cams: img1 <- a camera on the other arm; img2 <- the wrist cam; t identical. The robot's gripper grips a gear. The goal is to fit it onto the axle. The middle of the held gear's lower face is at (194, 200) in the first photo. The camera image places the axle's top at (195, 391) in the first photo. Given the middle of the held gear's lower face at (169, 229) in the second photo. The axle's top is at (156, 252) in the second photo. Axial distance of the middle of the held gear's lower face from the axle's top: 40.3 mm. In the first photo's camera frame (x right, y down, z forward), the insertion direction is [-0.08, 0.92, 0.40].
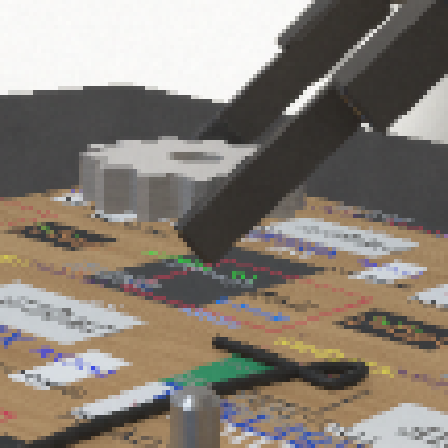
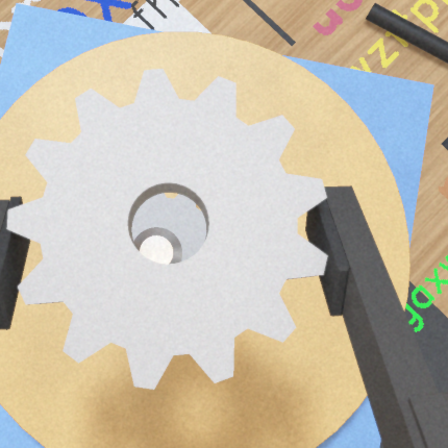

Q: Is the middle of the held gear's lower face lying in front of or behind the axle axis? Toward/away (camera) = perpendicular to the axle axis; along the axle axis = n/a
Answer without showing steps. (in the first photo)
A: Behind
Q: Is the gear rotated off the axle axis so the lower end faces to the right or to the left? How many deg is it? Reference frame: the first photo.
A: 0 degrees
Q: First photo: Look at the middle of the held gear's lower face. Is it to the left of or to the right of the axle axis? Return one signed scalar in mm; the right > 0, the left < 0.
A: -1
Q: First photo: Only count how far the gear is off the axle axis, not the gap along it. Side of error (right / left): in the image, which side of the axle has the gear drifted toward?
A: Left
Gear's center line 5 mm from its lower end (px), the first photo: (195, 176)
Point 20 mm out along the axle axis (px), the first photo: (197, 301)
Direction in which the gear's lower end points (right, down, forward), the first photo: [-0.08, 0.92, 0.40]
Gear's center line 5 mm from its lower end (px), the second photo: (168, 225)
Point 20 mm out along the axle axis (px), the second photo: (152, 244)
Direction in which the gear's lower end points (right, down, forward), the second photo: [0.00, 0.16, 0.99]
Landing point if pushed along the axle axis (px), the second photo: (171, 249)
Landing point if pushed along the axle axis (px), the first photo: (191, 386)
